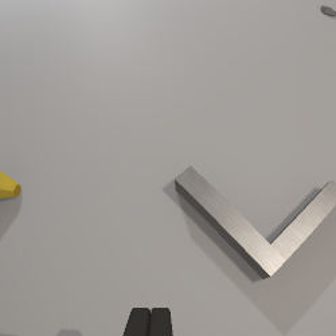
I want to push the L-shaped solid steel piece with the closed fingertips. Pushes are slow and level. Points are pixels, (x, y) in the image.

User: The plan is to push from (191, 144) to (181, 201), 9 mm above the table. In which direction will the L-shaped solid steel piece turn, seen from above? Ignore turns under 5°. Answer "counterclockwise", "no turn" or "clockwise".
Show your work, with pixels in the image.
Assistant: In the image, it goes mostly down.
The center of mass is at (263, 221).
The push's line passes left of the center of mass.
Pushing down, left of the center of mass, turns it counterclockwise.
Answer: counterclockwise
